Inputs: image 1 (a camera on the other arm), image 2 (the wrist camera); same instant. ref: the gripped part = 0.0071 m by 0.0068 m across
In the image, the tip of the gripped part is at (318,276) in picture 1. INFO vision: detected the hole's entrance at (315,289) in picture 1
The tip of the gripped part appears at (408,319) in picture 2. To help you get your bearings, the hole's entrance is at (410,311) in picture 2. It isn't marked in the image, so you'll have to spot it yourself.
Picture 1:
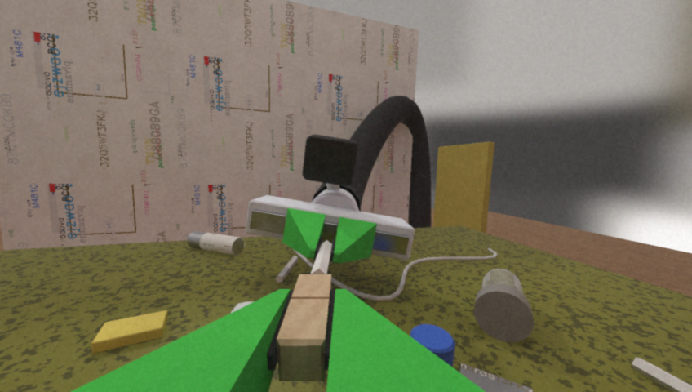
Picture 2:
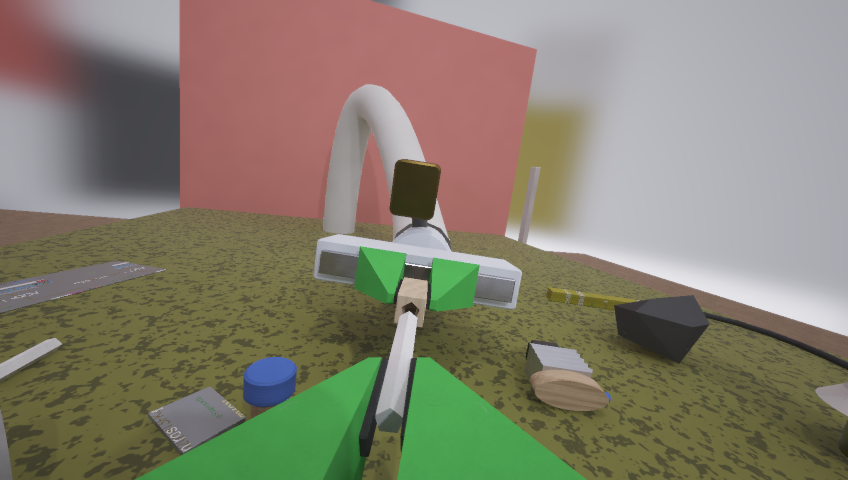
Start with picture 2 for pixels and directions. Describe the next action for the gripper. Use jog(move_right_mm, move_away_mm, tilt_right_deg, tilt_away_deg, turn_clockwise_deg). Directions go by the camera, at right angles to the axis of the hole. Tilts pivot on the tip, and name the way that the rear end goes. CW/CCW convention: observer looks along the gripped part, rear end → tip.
jog(0.1, -0.1, 0, -7, 3)
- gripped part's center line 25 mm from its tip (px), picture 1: (323,259)
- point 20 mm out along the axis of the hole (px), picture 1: (320,266)
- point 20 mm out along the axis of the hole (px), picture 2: (407,328)
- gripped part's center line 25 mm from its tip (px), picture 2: (401,354)
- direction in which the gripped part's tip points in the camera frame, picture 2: [0.04, -0.21, 0.98]
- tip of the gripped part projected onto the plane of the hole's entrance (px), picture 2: (409,311)
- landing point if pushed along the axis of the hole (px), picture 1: (315,289)
